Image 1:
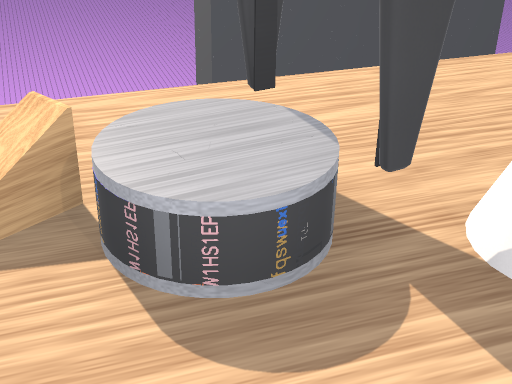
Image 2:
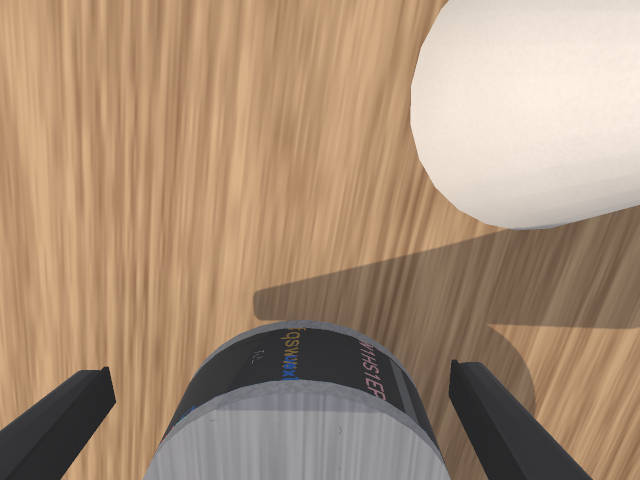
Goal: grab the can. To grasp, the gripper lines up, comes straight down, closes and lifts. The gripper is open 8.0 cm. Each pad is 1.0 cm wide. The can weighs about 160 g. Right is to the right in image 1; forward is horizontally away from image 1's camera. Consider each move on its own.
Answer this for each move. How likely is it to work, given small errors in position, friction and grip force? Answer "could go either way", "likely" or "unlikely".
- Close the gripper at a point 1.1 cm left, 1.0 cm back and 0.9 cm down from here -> could go either way
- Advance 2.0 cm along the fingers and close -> unlikely
